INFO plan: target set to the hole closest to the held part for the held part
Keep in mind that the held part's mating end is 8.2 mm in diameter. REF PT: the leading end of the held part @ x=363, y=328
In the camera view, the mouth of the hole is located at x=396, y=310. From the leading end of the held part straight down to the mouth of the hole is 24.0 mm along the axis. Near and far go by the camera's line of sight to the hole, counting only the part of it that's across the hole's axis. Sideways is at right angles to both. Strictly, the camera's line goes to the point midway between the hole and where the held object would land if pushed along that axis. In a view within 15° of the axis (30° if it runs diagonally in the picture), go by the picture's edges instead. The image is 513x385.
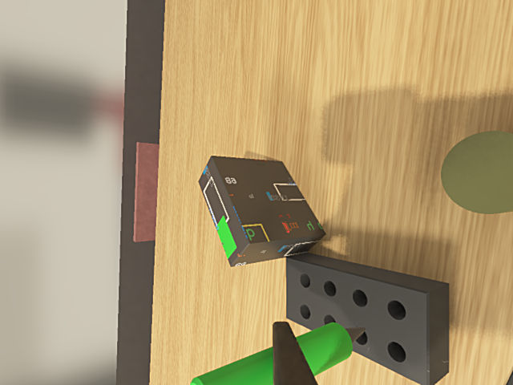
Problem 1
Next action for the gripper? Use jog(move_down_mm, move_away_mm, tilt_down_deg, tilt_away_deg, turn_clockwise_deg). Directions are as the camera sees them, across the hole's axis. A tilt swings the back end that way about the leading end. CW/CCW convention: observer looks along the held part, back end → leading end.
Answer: jog(-1.3, -2.7, 0, 0, 0)
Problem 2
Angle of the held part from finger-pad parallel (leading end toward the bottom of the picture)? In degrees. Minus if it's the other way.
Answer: 0
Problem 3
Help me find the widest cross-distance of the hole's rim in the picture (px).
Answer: 22 px
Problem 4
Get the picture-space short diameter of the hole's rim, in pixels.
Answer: 16 px
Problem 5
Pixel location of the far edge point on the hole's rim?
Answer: x=389, y=313
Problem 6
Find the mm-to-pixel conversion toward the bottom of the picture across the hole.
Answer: 2.5
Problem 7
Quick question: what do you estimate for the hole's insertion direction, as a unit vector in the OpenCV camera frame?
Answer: [0.80, 0.00, 0.60]
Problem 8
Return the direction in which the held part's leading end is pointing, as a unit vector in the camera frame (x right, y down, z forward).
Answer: [0.80, 0.00, 0.60]
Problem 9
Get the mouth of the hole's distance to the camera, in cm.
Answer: 16.3 cm
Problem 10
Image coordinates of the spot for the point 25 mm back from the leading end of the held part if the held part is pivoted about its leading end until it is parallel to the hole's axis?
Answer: x=324, y=347
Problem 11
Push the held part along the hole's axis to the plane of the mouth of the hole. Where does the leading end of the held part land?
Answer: x=393, y=314
